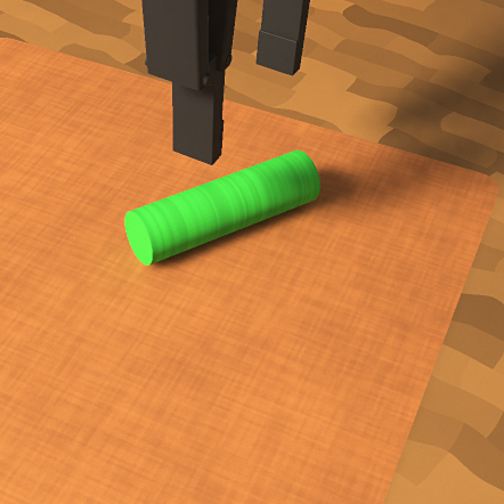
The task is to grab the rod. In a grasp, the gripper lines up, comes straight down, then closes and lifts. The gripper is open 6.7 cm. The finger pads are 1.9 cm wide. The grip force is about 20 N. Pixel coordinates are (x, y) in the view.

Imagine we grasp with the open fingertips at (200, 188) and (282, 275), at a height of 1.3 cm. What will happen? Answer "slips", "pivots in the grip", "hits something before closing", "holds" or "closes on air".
holds
